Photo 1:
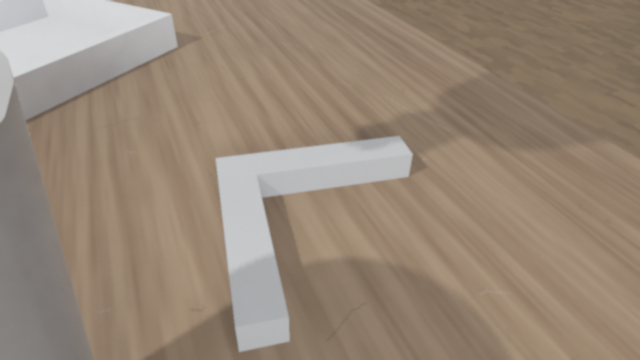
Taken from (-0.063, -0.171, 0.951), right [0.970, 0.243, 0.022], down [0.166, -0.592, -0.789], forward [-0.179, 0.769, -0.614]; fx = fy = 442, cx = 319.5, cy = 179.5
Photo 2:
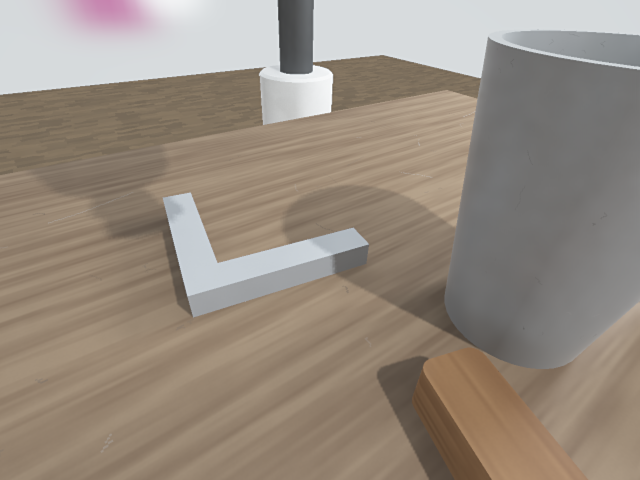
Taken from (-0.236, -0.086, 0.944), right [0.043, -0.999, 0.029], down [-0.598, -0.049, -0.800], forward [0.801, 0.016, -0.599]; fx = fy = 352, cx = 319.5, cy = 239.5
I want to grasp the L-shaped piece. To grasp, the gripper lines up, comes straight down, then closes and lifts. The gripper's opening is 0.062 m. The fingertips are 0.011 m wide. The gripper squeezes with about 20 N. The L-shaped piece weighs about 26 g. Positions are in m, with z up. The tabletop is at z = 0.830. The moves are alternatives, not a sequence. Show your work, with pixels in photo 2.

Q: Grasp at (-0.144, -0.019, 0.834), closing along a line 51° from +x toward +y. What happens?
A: Open fingertips: (118, 277) and (197, 360)
Their height above the table: 0.004 m
Way in: clear.
Between the pads: nothing. They close 0.006 m to the side of it.
Answer: The fingers miss it, and close on air.

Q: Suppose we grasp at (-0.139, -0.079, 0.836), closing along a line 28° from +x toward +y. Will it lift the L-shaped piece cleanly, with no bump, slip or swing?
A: Open fingertips: (279, 264) and (341, 372)
Their height above the table: 0.006 m
Way in: a finger hits the L-shaped piece at (288, 249).
Answer: No.

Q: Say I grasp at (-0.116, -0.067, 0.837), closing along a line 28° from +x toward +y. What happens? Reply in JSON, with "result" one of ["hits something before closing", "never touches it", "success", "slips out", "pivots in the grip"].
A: Open fingertips: (261, 231) and (310, 316)
Their height above the table: 0.007 m
Way in: clear.
The fingers overlap it by 0.005 m from their tips.
Width at the pads: 0.014 m
Once gripped, the pads press on it head-on.
Weight: about 26 g
Center of mass: (237, 252), 0.025 m horizontally from the middle of where it's gripped
The pads can hold that.
Answer: {"result": "success"}

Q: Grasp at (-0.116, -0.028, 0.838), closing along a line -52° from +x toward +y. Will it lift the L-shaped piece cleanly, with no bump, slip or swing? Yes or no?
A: Open fingertips: (125, 289) and (258, 240)
Their height above the table: 0.008 m
Way in: clear.
The fingers overlap it by 0.005 m from their tips.
Width at the pads: 0.016 m
Once gripped, the pads press on it head-on.
Weight: about 26 g
Center of mass: (237, 252), 0.019 m horizontally from the middle of where it's gripped
The pads can hold that.
Answer: Yes

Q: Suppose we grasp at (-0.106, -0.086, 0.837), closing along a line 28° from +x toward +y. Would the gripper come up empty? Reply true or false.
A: Open fingertips: (301, 222) and (358, 299)
Their height above the table: 0.007 m
Way in: clear.
The fingers overlap it by 0.005 m from their tips.
Width at the pads: 0.014 m
Once gripped, the pads press on it head-on.
Weight: about 26 g
Center of mass: (237, 252), 0.042 m horizontally from the middle of where it's gripped
The pads can hold that.
Answer: false
